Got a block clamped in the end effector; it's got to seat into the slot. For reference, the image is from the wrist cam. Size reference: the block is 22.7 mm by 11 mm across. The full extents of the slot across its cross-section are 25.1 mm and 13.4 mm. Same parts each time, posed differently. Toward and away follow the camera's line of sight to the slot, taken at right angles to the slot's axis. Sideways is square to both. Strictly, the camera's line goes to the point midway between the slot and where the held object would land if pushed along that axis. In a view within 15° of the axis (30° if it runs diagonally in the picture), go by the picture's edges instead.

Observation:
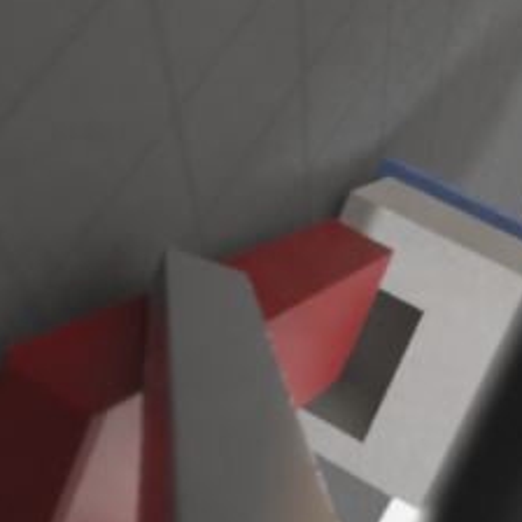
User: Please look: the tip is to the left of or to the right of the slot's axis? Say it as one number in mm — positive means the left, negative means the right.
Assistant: 0.9
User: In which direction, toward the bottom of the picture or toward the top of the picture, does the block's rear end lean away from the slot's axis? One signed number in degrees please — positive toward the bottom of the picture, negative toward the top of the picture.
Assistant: 0
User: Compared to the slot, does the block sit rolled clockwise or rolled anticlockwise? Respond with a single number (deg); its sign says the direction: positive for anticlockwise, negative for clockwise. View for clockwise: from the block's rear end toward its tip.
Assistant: 0
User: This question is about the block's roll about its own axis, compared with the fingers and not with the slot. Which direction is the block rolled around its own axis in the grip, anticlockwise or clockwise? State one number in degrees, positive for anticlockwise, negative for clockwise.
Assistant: 0
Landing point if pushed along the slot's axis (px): (352, 287)

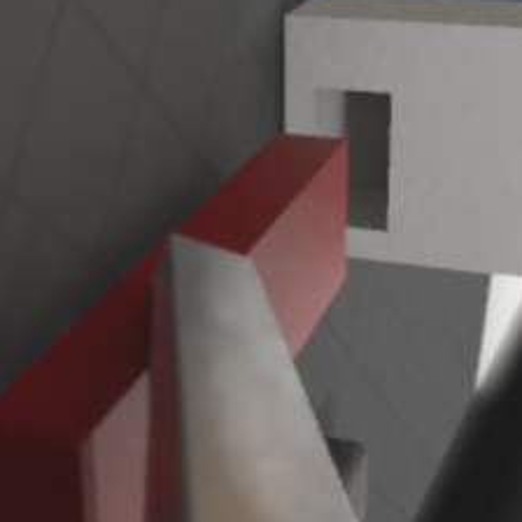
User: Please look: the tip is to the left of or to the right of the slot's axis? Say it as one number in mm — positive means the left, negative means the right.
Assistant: 0.0
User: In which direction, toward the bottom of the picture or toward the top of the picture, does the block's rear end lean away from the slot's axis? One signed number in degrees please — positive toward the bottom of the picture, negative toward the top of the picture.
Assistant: 0
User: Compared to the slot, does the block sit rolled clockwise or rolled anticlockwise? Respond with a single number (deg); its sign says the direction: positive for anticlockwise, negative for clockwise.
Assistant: 0
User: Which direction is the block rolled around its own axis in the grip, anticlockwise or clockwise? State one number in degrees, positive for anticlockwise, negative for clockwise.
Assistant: 20
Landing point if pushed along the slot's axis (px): (352, 157)

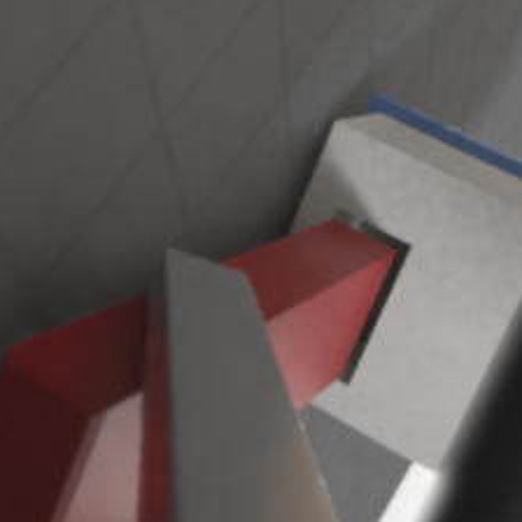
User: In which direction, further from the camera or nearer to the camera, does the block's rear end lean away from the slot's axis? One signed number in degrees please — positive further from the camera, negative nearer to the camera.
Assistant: 0
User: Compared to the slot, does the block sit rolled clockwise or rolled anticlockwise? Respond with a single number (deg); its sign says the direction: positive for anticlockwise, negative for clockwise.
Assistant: 0
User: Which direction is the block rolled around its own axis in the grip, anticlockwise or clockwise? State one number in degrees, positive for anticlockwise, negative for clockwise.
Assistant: 0
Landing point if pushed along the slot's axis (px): (338, 297)

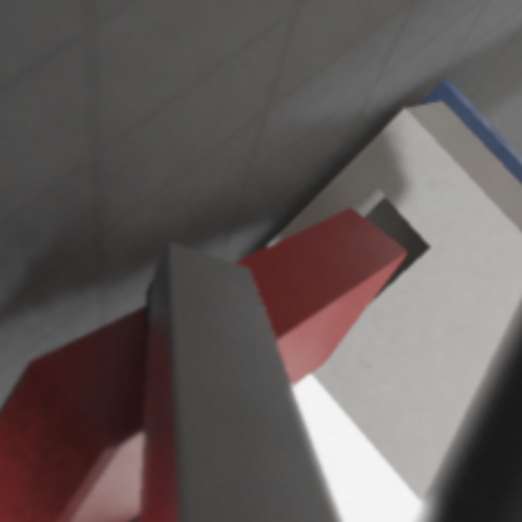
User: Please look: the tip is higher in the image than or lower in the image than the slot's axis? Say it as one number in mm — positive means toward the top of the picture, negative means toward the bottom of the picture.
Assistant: -1.8
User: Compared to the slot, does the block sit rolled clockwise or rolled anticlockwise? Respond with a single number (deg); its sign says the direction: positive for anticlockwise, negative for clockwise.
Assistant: 10
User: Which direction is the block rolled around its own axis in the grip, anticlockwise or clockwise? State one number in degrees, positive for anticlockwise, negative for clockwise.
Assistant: -12
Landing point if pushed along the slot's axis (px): (359, 273)

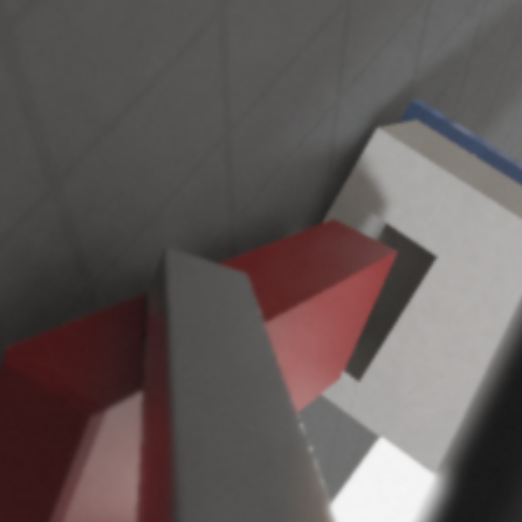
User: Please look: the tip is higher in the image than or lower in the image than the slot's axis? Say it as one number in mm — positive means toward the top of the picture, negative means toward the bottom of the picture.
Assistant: 1.8
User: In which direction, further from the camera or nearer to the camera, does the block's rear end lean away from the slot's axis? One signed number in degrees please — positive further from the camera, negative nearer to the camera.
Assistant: 0
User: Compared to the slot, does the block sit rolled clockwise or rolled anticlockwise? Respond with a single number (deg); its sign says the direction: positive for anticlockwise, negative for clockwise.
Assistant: 7
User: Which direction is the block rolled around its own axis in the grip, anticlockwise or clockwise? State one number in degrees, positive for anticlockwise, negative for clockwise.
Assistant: 0
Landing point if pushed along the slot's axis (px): (354, 289)
